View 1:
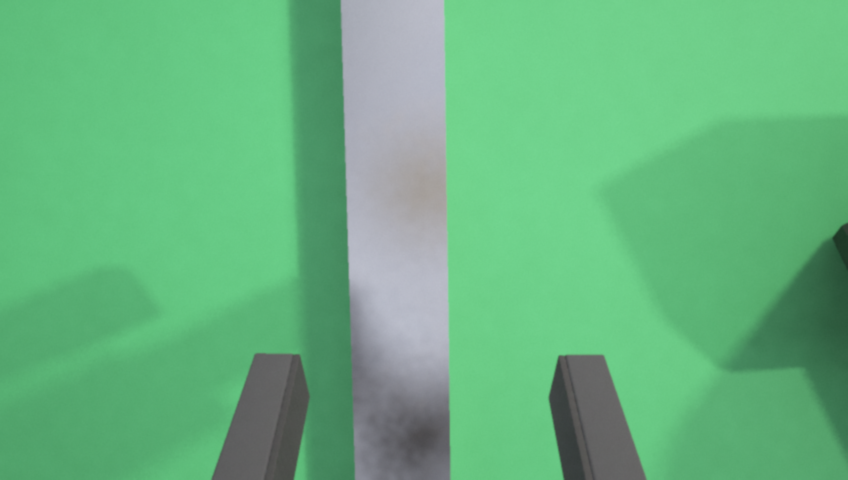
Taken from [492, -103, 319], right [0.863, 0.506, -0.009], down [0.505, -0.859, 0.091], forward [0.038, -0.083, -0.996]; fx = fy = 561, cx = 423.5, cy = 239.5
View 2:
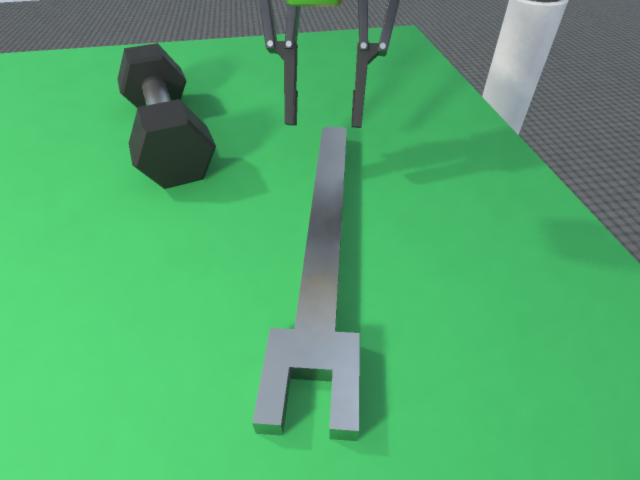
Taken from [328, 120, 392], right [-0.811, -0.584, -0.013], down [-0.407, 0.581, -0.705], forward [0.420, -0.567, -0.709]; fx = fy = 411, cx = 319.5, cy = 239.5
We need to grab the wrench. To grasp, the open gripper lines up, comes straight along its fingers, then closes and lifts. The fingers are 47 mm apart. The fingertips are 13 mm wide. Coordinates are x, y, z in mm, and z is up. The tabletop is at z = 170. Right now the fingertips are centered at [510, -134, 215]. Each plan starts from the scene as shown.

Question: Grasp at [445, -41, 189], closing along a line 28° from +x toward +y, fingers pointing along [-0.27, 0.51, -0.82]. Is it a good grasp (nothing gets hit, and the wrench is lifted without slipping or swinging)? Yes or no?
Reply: No

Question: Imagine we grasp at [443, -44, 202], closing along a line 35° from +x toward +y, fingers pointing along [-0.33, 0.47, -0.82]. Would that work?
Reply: No.

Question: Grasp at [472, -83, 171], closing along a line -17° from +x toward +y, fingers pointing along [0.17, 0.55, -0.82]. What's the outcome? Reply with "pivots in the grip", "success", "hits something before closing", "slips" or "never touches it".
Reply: hits something before closing

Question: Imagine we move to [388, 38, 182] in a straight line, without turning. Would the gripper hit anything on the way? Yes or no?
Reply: Yes

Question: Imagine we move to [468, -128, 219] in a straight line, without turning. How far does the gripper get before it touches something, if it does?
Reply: All the way

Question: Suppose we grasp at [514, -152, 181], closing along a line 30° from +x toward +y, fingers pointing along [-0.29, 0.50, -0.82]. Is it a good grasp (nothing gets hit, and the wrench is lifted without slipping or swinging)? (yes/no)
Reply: no

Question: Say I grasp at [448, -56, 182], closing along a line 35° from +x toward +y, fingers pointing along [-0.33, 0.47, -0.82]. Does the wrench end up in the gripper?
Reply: Yes

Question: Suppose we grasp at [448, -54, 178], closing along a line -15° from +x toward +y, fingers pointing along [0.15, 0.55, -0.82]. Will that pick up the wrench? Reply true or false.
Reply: false

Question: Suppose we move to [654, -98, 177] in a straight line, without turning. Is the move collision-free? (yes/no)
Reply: no

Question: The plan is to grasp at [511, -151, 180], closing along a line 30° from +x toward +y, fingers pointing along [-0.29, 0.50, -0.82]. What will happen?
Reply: It swings in the fingers, since they grip too far from its center of mass.
